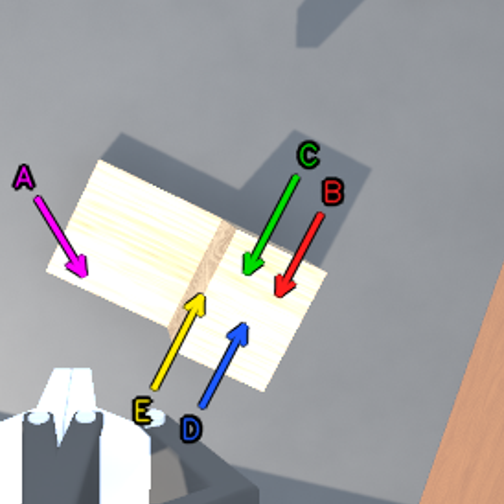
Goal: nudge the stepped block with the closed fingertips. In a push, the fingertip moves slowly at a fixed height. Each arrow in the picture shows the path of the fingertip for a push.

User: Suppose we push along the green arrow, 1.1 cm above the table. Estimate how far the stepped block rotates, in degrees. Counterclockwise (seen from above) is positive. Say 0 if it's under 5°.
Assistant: -9
